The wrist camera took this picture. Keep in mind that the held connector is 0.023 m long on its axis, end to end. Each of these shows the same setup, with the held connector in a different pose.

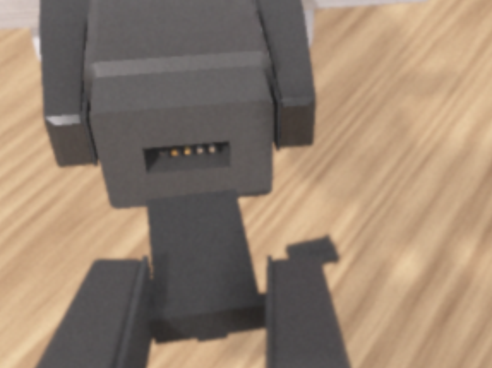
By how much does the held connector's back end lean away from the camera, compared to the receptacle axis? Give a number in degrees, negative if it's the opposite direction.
0
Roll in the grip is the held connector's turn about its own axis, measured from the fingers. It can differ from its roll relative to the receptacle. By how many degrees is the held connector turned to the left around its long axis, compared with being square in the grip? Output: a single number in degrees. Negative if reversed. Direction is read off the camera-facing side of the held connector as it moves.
-1
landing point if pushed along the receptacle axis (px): (187, 157)
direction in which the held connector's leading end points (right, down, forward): [-0.18, -0.73, 0.66]

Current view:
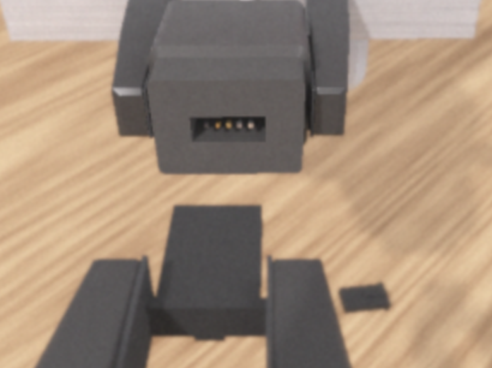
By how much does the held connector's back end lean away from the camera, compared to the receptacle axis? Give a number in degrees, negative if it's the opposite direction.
0
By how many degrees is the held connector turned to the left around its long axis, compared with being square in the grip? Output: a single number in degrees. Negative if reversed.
0
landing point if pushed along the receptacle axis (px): (228, 129)
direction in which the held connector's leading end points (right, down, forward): [0.00, -0.65, 0.76]

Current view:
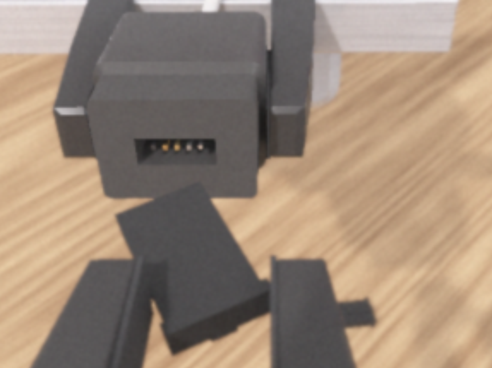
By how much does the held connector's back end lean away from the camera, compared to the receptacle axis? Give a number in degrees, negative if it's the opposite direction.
3
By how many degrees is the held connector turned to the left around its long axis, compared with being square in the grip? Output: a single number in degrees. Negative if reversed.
4
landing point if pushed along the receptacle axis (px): (175, 142)
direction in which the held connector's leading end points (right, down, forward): [-0.44, -0.70, 0.57]
